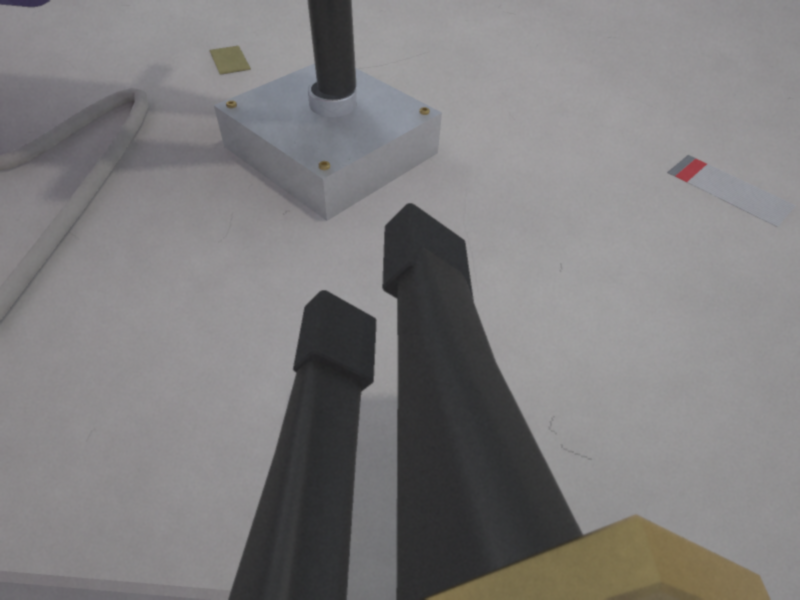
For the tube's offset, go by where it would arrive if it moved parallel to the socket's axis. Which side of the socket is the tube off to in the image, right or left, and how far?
Right, 2.2 mm
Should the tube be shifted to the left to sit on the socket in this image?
Yes
